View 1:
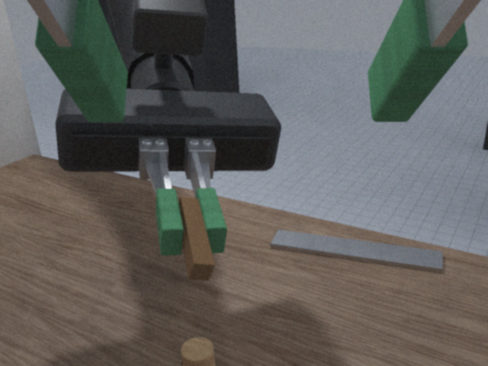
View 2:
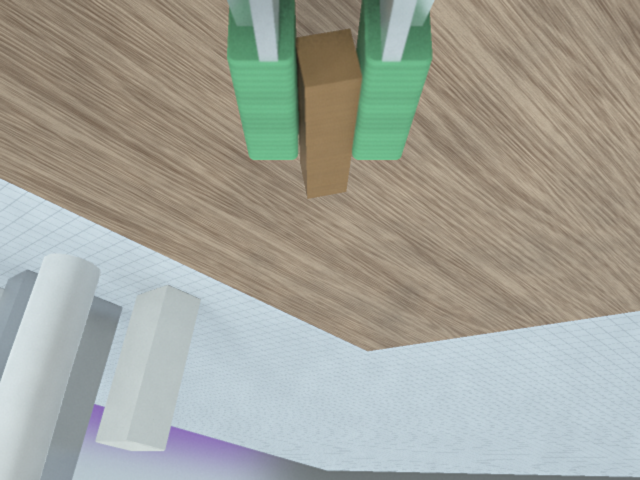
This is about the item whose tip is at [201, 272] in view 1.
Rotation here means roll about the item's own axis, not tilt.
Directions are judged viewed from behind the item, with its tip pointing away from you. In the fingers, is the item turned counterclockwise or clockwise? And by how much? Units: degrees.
Counterclockwise, 11°
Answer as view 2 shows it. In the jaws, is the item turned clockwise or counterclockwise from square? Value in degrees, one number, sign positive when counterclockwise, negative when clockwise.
11
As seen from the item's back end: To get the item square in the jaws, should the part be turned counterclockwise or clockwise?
Clockwise
